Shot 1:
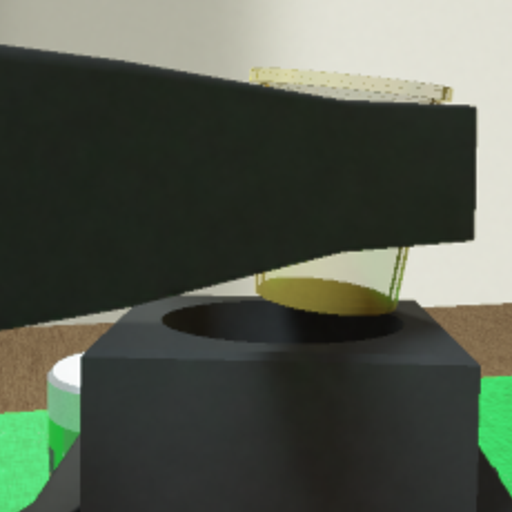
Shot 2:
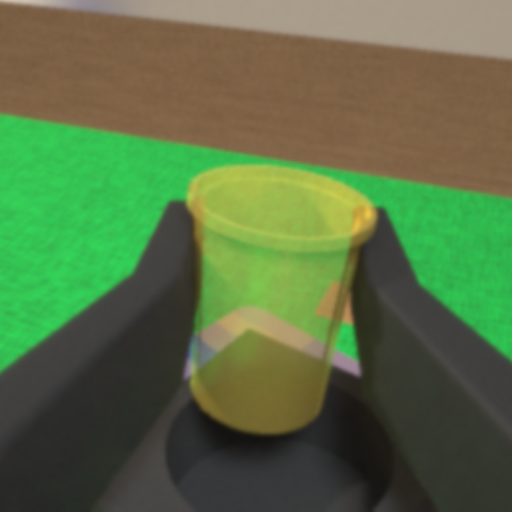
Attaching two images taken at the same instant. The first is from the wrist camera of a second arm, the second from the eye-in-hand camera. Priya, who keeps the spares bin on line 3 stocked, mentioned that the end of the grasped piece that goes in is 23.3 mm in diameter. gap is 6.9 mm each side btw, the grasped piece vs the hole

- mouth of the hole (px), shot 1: (282, 319)
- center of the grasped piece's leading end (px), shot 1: (324, 297)
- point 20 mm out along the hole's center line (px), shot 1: (284, 189)
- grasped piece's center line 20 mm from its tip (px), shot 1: (339, 175)
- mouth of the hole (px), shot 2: (278, 445)
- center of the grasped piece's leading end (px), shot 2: (256, 388)
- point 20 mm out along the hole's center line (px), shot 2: (281, 333)
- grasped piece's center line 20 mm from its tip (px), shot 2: (270, 282)
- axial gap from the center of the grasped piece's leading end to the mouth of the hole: 2 mm
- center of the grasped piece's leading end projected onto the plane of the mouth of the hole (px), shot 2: (256, 398)
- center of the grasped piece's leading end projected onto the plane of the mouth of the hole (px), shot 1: (324, 310)
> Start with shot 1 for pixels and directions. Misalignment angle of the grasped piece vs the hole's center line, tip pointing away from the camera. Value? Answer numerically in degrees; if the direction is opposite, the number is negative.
3
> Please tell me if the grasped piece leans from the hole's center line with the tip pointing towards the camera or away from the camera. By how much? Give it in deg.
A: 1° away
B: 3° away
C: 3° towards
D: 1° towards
B
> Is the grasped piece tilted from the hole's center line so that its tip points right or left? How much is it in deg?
5° left
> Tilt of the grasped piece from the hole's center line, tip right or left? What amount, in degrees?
5° left
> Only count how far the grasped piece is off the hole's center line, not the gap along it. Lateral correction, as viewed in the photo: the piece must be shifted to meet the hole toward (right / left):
Left
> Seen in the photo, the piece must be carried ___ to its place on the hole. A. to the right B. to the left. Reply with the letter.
B
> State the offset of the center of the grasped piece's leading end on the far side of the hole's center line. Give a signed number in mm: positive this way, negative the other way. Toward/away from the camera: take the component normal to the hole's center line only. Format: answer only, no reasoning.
10
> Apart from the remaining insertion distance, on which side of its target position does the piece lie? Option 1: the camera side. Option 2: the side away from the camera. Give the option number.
2
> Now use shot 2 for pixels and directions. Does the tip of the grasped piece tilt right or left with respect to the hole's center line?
left
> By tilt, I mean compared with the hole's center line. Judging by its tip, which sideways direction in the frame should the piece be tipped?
Right
